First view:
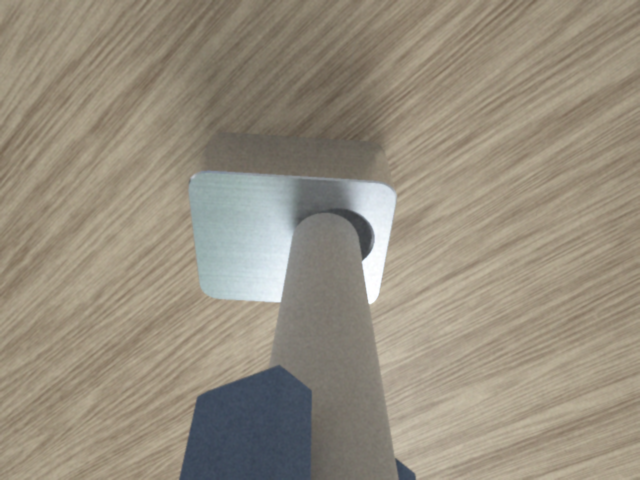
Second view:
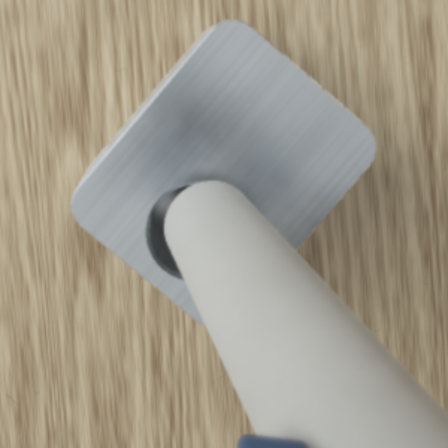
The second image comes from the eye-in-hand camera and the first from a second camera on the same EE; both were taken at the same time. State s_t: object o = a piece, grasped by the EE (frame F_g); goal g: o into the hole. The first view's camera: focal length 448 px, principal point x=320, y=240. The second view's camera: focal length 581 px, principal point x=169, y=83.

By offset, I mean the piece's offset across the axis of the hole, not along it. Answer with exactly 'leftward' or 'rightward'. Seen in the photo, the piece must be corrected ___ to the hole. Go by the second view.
leftward
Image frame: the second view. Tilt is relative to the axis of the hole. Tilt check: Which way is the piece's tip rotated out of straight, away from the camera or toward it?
The tip is rotated 10° toward the camera.
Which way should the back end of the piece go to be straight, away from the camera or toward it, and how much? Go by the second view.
Toward the camera, 10 degrees.
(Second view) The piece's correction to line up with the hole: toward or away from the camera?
Away
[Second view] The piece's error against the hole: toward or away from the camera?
Toward
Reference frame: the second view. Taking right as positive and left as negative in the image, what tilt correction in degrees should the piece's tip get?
8°
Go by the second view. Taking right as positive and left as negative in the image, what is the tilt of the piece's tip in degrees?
-8°
